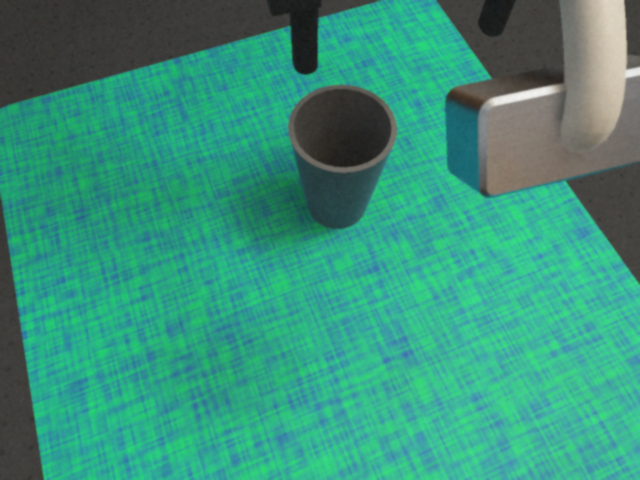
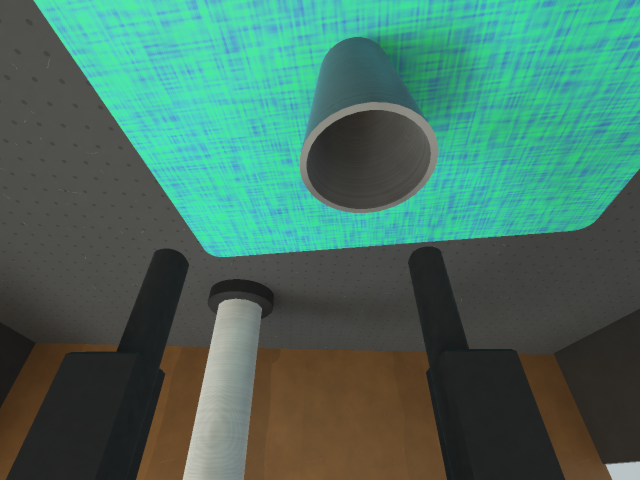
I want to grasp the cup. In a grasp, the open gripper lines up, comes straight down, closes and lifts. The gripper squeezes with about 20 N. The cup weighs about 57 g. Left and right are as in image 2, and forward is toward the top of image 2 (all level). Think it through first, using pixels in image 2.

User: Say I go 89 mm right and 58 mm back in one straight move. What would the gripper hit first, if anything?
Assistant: Path of the gripper's tip: (298, 257) to (458, 314)
Height above the table: 142 mm to 142 mm
Nothing is in the way.
Answer: Nothing
